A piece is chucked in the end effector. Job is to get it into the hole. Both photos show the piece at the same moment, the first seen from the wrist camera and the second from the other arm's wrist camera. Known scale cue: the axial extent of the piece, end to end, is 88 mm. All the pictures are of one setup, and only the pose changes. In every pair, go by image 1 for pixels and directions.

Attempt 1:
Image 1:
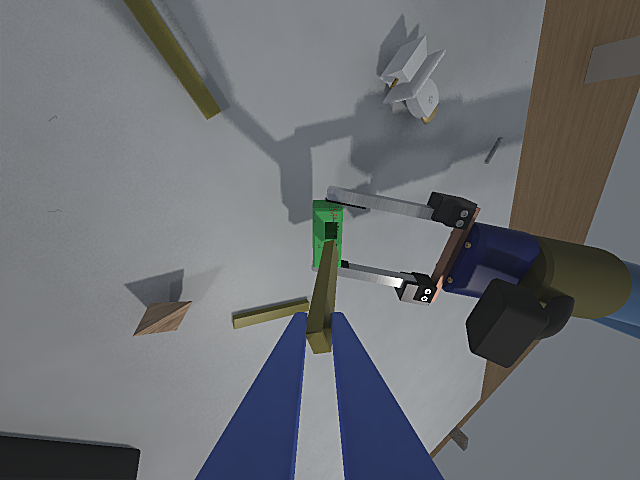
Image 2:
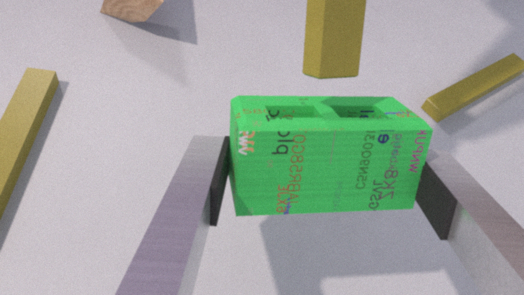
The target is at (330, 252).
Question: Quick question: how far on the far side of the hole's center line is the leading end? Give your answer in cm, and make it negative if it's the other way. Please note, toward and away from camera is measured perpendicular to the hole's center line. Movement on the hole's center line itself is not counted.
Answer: -0.87
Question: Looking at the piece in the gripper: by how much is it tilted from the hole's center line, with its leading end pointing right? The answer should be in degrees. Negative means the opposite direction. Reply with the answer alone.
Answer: 7
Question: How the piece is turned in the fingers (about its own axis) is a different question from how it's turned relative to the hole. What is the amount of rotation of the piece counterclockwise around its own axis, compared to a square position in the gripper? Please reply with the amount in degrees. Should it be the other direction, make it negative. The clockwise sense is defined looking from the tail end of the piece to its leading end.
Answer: 18
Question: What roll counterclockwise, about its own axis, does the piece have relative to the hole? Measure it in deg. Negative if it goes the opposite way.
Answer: 18
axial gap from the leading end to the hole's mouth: 0.97 cm

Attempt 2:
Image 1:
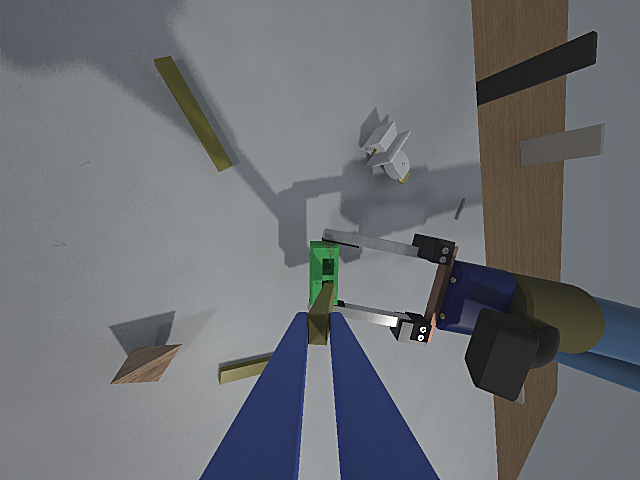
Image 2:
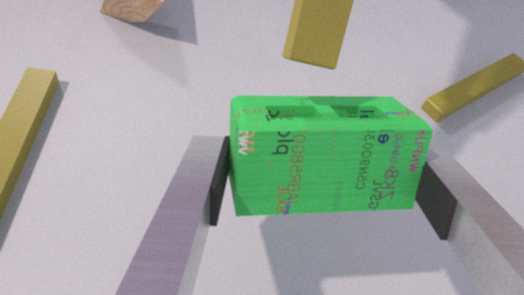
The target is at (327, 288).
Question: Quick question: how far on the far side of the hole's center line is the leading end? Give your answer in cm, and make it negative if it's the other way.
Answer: -0.24
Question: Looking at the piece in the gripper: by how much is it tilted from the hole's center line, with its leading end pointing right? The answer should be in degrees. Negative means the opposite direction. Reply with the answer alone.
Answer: 6
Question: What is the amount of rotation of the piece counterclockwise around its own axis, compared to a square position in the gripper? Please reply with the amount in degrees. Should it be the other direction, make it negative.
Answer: 0
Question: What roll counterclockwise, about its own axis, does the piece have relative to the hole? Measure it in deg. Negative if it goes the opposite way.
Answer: 1
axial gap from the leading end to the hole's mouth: 1.28 cm

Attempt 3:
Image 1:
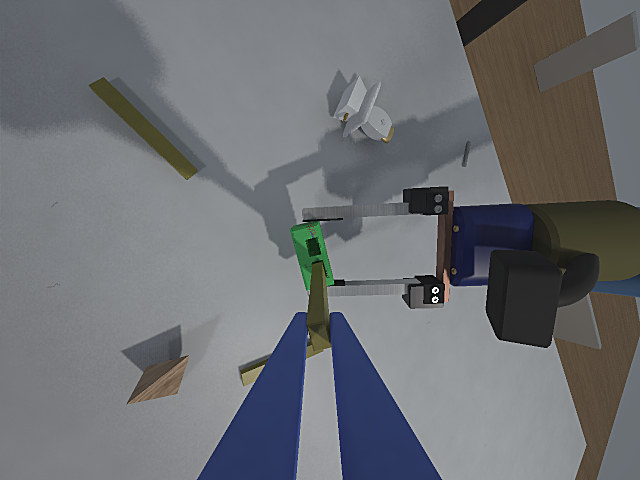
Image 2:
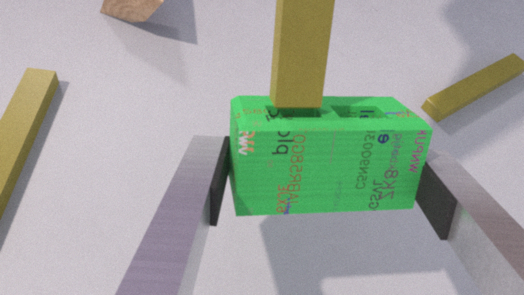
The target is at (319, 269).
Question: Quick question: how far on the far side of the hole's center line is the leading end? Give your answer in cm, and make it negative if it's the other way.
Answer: 0.00
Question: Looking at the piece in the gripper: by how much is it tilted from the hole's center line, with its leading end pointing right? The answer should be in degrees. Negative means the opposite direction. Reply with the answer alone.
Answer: 0
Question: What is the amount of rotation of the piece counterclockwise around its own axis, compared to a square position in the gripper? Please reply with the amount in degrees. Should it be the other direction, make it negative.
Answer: 14
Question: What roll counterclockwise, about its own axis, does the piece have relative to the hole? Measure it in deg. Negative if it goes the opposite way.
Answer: 0
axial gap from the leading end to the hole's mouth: 0.20 cm

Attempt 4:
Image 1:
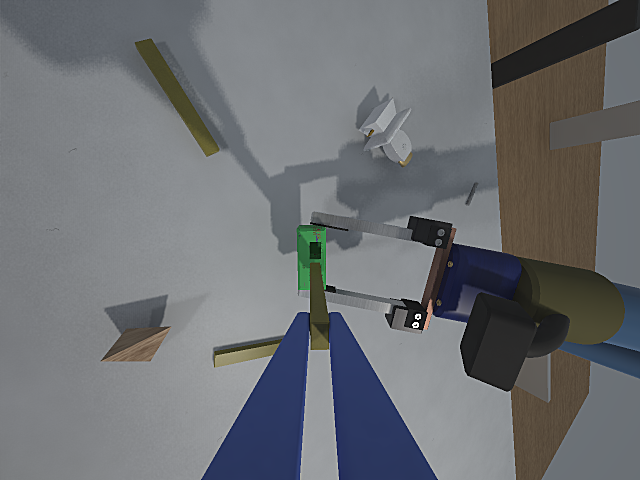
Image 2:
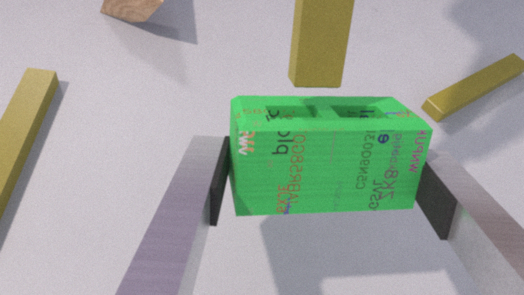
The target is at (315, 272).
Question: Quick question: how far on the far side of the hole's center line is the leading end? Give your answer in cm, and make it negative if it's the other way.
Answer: -0.46
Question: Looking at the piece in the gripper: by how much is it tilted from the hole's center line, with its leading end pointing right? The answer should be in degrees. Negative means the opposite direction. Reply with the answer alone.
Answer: -2
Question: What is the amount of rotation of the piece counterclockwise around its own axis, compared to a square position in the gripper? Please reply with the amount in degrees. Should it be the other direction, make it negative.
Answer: 0
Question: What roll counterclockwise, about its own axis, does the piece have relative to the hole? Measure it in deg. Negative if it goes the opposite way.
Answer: -1
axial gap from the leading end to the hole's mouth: 0.76 cm

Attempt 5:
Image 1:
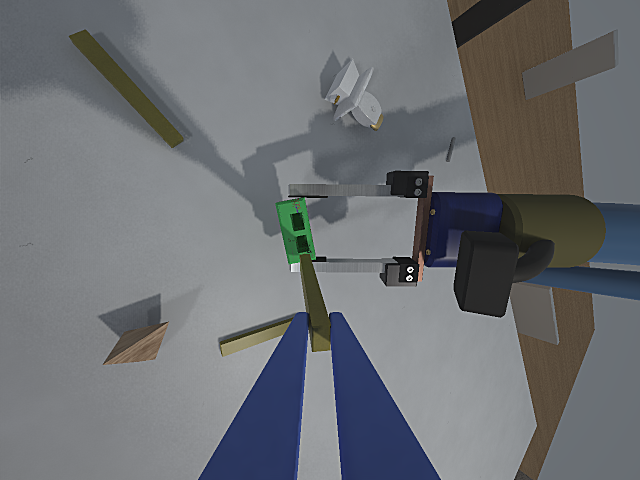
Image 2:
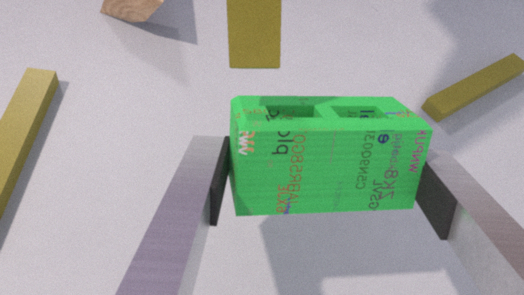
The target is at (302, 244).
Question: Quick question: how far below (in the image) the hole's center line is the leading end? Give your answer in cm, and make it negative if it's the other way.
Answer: 1.09
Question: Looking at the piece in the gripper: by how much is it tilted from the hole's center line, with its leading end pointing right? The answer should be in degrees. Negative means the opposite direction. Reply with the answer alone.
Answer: -5
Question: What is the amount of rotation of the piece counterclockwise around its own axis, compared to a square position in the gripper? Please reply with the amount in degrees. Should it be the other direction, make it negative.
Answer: 0
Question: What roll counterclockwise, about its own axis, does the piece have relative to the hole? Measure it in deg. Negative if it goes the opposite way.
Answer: -10
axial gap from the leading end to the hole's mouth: 1.25 cm

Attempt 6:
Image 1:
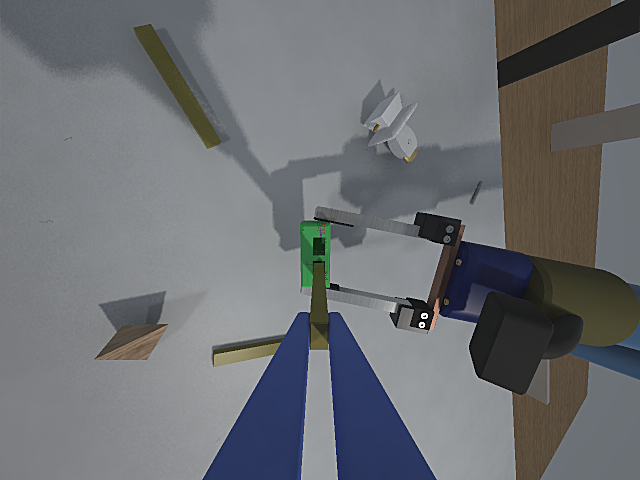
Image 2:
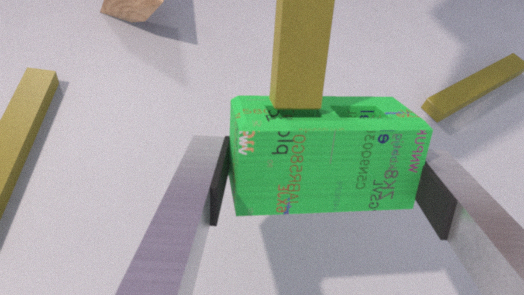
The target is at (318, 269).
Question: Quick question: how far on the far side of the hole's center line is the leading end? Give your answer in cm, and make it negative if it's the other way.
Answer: 0.00
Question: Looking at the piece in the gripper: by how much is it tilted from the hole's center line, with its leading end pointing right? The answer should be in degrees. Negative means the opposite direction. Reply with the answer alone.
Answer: 0
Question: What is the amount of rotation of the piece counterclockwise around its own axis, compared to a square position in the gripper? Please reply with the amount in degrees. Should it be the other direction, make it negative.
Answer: 0
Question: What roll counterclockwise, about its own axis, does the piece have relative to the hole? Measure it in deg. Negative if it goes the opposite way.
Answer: 0
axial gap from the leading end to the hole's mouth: 0.17 cm
